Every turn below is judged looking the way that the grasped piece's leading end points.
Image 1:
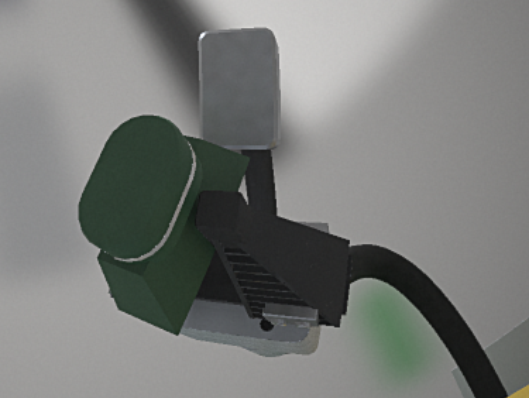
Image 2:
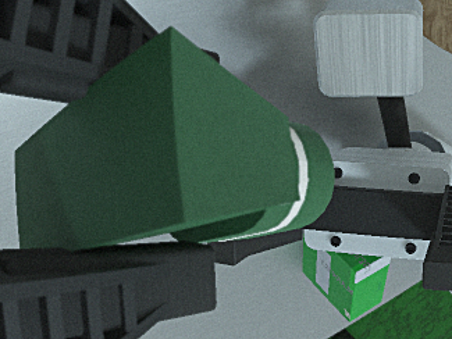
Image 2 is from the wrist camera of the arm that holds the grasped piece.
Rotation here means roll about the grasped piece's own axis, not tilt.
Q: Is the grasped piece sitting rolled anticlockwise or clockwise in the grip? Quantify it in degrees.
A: Anticlockwise, 13 degrees

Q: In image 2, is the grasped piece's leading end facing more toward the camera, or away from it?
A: Away

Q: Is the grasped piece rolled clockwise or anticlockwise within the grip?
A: Anticlockwise
